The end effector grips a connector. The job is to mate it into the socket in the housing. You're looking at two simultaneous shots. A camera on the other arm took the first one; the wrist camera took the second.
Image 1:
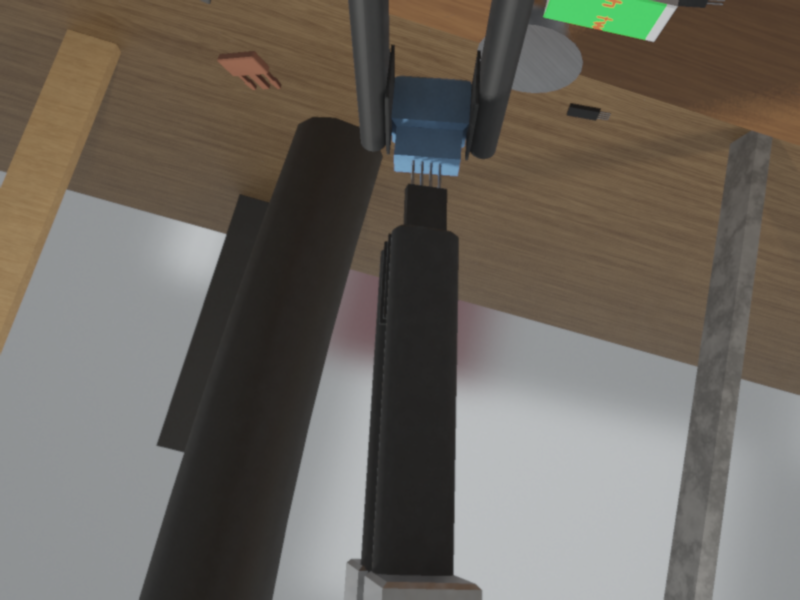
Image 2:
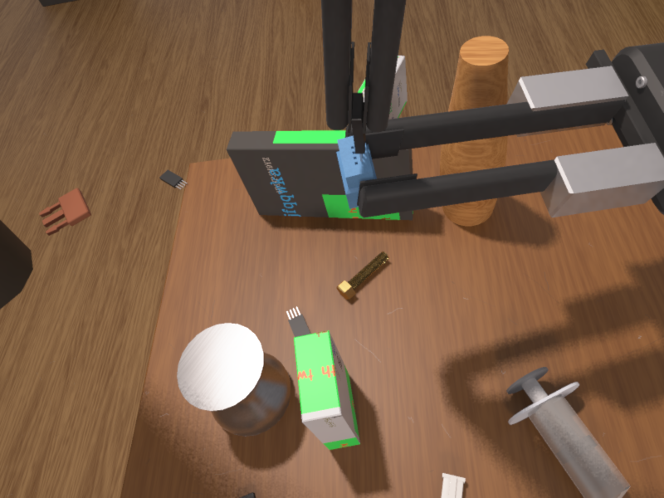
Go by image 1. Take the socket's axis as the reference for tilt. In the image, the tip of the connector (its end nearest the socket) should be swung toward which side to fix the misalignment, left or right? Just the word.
right
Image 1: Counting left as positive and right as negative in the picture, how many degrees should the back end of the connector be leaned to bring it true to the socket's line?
2.8°
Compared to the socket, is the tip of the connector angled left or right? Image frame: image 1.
Left.
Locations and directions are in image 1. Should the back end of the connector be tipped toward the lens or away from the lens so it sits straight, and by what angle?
Away from the lens, 1.9°
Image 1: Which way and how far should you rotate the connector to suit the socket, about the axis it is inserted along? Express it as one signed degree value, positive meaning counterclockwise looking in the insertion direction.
+13.9°
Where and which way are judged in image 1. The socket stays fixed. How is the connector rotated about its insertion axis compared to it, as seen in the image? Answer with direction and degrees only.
clockwise 13.9 degrees
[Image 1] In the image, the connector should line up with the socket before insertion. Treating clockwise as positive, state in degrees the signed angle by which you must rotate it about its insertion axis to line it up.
-13.9°
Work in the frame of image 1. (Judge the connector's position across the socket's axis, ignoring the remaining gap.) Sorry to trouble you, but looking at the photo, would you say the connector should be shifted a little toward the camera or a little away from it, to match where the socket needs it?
away
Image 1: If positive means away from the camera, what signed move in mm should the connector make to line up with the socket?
+3.1 mm
